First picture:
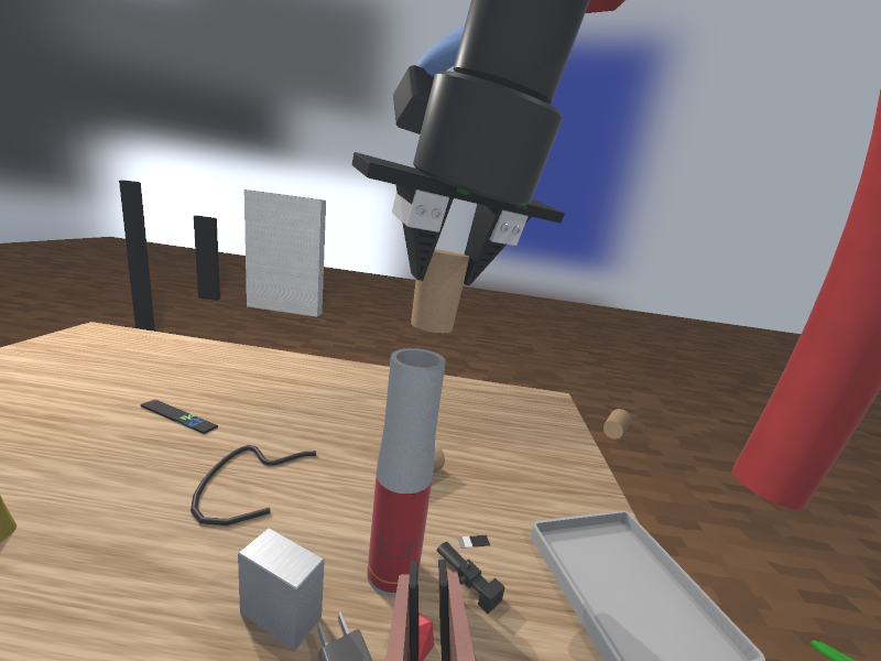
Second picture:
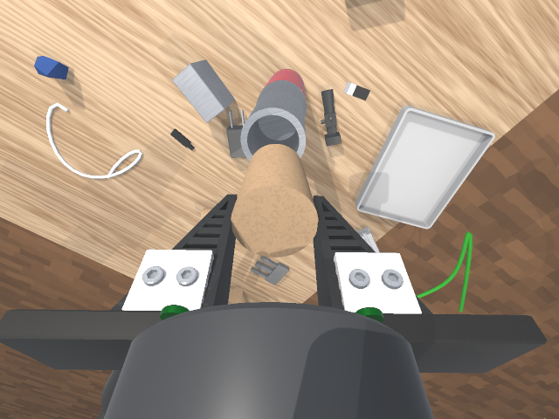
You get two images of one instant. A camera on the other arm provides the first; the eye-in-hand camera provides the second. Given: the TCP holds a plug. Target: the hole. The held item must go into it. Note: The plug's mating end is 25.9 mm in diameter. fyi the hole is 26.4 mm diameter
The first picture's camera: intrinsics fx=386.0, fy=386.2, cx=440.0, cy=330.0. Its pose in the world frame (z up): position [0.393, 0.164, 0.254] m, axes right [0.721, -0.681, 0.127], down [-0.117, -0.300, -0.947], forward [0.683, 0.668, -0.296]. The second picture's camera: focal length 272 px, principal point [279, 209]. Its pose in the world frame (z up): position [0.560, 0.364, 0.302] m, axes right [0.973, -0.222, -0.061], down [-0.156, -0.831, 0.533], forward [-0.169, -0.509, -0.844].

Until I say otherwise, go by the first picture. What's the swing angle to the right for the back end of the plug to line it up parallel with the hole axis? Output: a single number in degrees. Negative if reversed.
-3

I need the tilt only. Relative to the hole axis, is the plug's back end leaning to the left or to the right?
right

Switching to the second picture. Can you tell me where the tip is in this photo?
[275, 169]

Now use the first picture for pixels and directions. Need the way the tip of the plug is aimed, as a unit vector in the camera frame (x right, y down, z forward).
[-0.18, 0.95, 0.25]

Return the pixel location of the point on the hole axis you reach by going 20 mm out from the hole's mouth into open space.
[422, 326]

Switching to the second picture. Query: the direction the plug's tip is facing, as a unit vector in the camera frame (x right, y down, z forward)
[0.00, -0.53, 0.85]

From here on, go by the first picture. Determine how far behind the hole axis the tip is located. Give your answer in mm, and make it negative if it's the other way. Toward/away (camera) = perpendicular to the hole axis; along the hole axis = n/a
-3

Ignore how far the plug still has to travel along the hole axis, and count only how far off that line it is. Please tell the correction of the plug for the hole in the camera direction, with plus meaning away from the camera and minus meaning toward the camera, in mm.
+3 mm

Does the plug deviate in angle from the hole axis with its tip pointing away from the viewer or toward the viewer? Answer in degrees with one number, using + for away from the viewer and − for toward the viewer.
-2

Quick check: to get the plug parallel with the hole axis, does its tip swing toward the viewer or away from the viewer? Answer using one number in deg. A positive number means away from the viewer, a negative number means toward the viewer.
2

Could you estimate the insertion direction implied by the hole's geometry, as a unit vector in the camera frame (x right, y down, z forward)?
[-0.13, 0.95, 0.30]

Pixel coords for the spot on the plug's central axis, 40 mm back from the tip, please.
[444, 256]

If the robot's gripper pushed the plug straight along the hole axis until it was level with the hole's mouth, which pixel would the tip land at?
[427, 361]

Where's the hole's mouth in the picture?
[418, 358]

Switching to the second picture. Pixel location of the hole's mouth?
[273, 141]

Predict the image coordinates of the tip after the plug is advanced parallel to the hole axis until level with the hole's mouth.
[278, 152]

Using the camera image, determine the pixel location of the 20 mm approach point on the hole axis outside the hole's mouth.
[269, 156]

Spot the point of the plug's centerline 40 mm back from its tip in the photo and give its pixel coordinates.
[274, 219]

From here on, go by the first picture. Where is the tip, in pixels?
[431, 326]

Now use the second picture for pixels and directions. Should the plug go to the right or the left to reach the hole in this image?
The left

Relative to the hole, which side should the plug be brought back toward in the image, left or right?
Left

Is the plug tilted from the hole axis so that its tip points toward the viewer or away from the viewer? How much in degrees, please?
away, 1°

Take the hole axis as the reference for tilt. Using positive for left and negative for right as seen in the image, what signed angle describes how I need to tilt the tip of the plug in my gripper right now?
-3°

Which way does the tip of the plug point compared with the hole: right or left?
Left
